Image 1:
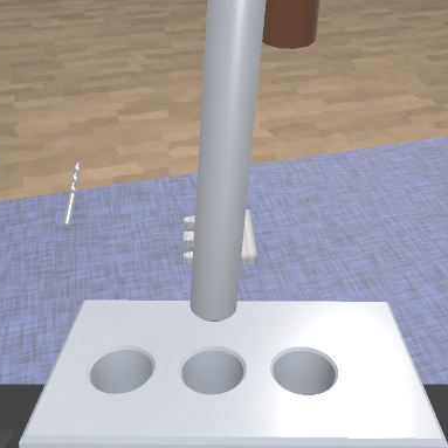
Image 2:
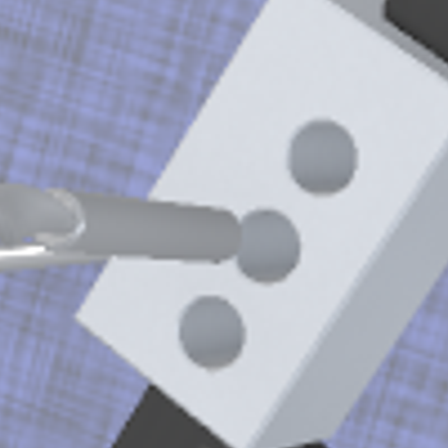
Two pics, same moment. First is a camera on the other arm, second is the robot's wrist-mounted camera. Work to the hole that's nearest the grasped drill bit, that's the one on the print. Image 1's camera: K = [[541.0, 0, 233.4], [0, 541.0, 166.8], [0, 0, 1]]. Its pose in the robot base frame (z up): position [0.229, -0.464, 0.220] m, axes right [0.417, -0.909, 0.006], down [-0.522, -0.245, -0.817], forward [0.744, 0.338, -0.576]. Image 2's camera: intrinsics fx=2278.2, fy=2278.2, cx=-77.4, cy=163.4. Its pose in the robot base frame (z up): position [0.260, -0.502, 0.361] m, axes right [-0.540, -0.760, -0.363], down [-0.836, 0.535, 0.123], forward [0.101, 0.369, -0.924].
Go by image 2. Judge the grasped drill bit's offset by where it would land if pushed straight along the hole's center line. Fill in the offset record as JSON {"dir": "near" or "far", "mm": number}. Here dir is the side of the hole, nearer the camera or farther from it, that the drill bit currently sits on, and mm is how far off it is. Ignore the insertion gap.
{"dir": "far", "mm": 1.5}

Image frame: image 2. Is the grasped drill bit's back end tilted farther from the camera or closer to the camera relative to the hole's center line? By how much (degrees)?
Closer, 3 degrees

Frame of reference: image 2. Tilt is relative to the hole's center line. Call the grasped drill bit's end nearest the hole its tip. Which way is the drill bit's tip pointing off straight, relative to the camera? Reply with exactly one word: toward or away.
away

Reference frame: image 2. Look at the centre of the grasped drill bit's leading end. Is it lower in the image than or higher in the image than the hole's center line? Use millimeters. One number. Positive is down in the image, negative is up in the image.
-1.3

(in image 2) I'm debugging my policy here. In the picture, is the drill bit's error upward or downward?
Upward

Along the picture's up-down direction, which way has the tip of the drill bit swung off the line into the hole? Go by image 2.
Downward

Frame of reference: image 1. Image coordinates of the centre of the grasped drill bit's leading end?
[213, 309]

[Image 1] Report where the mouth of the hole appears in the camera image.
[212, 368]

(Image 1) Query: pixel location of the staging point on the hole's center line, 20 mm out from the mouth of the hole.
[208, 184]

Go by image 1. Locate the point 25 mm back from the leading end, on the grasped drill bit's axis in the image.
[232, 57]

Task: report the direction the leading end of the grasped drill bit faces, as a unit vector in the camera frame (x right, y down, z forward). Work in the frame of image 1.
[-0.08, 0.93, 0.37]

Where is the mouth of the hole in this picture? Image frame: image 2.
[264, 247]

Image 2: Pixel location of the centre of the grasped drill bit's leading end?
[218, 235]

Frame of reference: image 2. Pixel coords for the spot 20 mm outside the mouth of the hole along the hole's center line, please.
[156, 255]

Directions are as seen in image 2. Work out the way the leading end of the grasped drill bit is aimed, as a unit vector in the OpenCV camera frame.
[0.51, 0.07, 0.86]

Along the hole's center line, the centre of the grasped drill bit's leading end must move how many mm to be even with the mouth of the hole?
5.6 mm

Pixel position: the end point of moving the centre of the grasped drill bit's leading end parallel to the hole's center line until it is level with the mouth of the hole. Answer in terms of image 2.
[247, 234]

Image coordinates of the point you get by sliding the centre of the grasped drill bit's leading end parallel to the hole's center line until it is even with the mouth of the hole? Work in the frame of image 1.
[213, 355]
